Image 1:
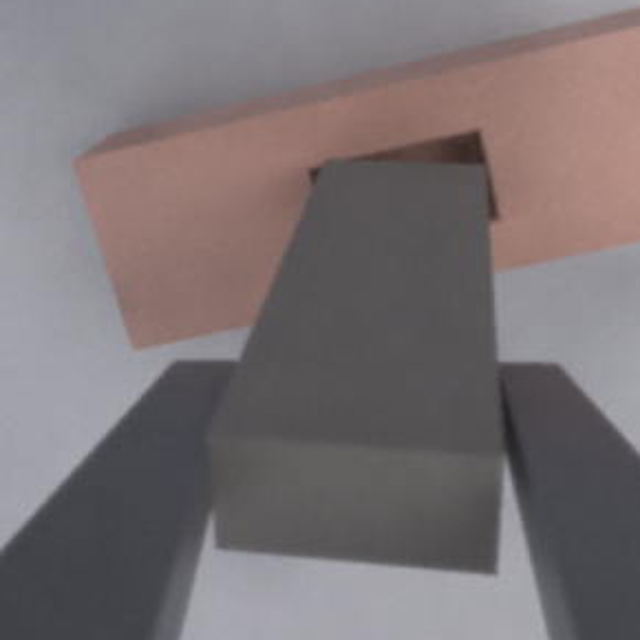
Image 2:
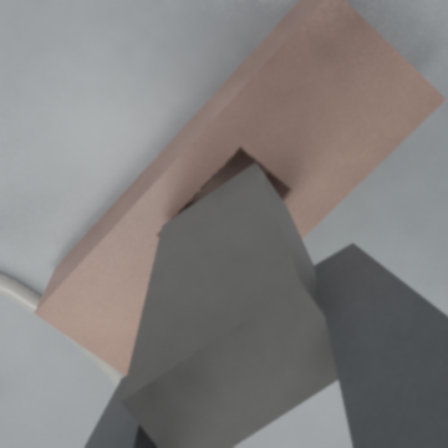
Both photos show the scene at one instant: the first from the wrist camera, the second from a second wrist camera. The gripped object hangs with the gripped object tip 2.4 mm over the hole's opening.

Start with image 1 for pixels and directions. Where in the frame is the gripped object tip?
(404, 198)

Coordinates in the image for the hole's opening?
(404, 194)

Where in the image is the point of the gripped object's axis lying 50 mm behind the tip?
(378, 351)

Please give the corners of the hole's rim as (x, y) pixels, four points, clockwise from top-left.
(310, 170), (479, 131), (498, 219), (333, 255)

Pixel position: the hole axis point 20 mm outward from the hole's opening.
(408, 228)

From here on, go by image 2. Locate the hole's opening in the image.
(224, 213)

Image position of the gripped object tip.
(224, 216)

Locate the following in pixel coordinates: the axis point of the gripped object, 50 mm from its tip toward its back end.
(232, 298)

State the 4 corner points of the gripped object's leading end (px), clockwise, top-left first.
(162, 225), (256, 162), (287, 207), (194, 269)

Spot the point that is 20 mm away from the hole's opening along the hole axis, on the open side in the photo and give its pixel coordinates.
(225, 250)

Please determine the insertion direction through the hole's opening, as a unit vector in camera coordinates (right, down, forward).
[-0.04, -0.33, 0.94]

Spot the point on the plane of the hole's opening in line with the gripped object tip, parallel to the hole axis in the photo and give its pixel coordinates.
(224, 212)

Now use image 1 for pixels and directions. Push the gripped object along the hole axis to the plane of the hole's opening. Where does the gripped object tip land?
(403, 195)

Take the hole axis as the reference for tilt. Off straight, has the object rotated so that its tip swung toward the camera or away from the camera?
Toward the camera

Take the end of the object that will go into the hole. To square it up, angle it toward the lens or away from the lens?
Away from the lens

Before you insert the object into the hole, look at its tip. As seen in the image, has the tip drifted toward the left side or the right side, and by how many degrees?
The right side, 6 degrees

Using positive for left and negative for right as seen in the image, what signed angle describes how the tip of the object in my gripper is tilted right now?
-6°

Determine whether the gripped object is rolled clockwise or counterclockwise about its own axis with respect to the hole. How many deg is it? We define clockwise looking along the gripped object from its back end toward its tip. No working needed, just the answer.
clockwise, 14°

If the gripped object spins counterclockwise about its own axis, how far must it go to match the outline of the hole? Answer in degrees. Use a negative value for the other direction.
+14

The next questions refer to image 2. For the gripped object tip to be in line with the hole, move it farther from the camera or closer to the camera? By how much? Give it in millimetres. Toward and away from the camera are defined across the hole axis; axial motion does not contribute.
farther, 0.2 mm
